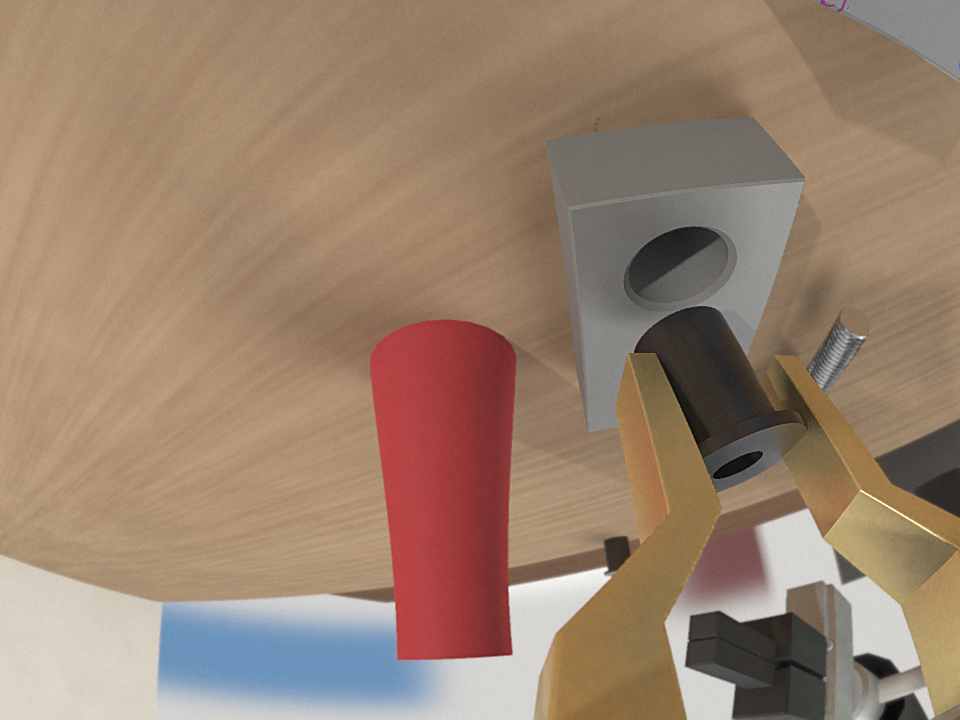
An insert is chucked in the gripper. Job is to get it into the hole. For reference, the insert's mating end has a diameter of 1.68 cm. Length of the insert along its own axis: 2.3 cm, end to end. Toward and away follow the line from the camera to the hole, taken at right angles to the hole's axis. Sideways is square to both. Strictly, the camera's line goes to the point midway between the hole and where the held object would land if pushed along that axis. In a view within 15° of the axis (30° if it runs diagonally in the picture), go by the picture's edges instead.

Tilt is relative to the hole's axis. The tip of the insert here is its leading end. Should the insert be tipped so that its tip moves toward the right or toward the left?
Its tip should move toward the right.
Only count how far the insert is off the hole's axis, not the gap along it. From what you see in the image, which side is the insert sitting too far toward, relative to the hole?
The left
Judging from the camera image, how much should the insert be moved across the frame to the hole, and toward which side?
4.4 mm toward the right
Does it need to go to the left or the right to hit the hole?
right
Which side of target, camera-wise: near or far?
Far.
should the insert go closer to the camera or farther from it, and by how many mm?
closer to the camera, 7.3 mm
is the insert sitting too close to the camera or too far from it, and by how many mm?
too far from the camera, 7.3 mm
